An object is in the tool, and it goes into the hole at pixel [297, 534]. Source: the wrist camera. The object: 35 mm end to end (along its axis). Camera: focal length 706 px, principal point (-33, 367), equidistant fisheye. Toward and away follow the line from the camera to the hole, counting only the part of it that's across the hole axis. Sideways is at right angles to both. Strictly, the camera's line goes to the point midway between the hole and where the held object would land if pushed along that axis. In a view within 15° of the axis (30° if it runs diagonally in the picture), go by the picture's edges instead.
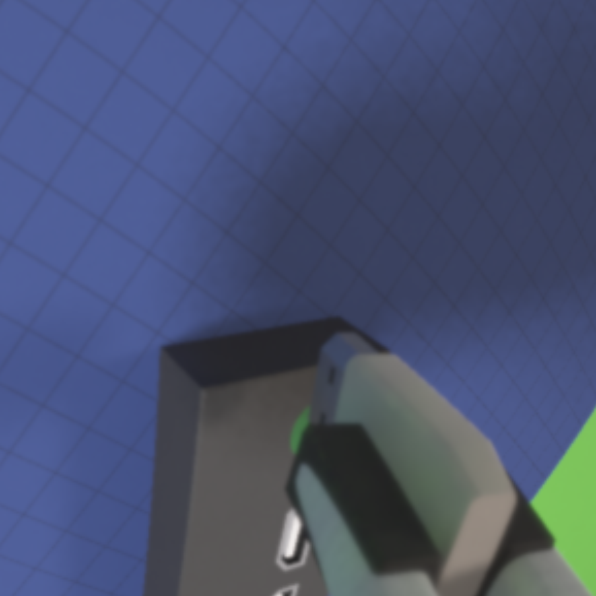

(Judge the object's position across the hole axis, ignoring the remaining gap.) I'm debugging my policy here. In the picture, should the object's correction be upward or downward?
Downward

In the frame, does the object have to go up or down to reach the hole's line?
It has to go down in the frame.

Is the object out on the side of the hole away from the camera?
No

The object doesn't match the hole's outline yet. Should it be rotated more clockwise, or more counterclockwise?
It should be rotated more counterclockwise.

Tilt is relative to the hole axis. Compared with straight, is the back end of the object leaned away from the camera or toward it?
Toward the camera

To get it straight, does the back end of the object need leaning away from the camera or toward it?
Away from the camera

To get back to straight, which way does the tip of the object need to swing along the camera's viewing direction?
Toward the camera

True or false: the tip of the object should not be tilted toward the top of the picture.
True

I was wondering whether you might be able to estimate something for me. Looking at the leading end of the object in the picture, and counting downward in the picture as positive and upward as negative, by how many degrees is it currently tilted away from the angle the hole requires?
-7°

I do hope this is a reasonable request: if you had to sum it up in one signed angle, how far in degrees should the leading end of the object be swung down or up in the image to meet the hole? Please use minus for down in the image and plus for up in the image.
-7°
